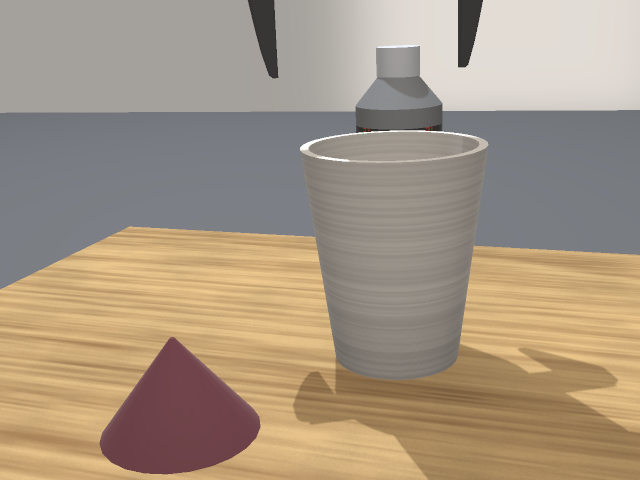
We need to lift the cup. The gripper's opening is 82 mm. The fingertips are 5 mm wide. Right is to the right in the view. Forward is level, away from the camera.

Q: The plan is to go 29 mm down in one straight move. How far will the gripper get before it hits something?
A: All the way
